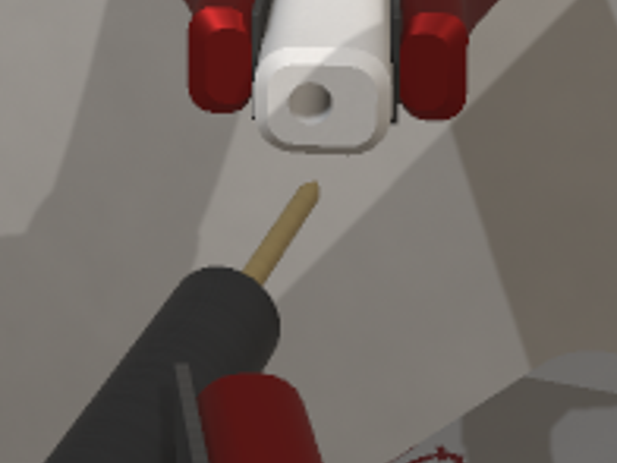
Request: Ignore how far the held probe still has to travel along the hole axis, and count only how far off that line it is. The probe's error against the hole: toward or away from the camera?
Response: Away

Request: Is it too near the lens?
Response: No

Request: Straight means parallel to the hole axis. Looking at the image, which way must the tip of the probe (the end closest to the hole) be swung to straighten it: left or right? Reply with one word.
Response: left

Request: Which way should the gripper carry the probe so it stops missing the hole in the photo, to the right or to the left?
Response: It should carry it to the left.

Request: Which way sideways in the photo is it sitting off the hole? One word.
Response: right
